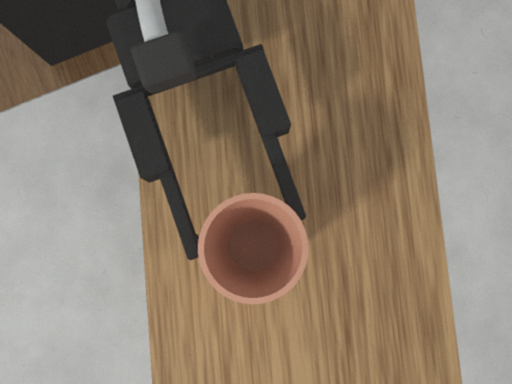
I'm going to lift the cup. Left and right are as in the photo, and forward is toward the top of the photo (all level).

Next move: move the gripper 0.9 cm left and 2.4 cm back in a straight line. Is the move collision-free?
No.
